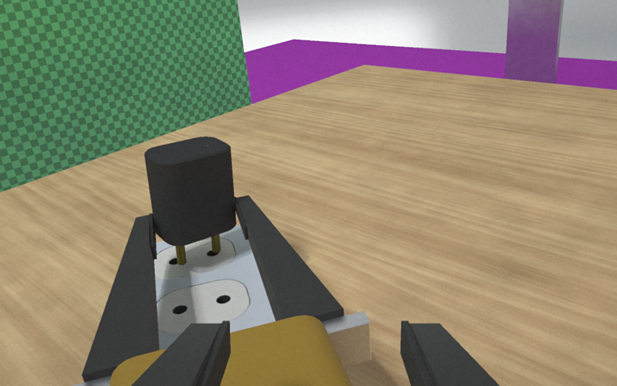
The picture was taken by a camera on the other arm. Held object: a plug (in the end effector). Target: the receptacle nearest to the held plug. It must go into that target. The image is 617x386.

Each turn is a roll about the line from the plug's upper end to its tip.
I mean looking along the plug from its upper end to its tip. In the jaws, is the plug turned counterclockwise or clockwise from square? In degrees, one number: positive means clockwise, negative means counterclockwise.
-22

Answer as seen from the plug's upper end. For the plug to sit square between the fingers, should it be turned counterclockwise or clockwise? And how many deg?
Clockwise, 22°

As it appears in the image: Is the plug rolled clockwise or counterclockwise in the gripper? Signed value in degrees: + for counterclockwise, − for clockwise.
22
